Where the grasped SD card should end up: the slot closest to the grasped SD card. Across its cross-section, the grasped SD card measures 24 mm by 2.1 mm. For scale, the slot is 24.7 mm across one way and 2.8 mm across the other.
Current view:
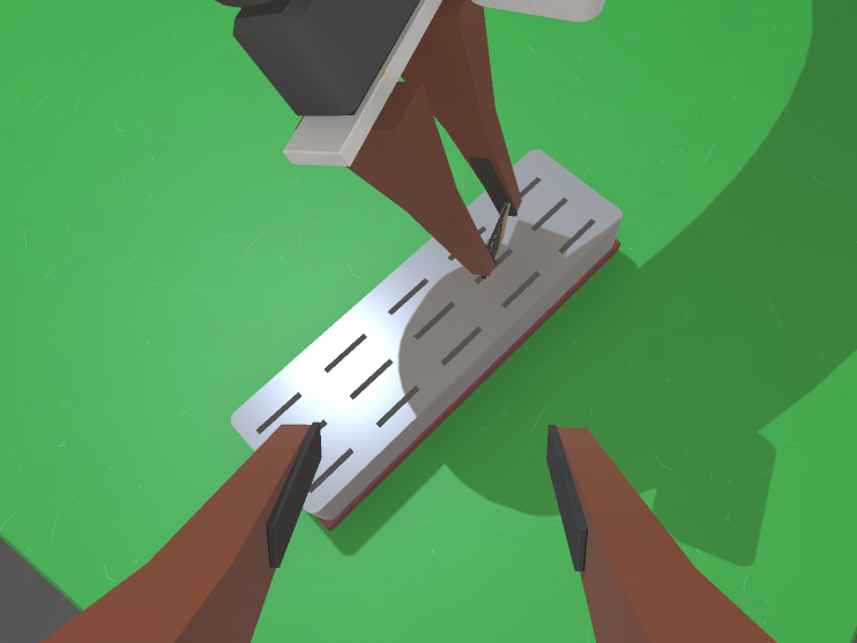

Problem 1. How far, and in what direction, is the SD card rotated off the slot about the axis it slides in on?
23 degrees counterclockwise
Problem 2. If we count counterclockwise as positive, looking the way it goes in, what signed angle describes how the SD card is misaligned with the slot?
23°
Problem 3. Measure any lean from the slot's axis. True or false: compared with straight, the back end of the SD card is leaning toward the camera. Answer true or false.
true
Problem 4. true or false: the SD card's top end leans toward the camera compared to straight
true
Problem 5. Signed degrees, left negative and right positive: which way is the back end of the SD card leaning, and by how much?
+5°
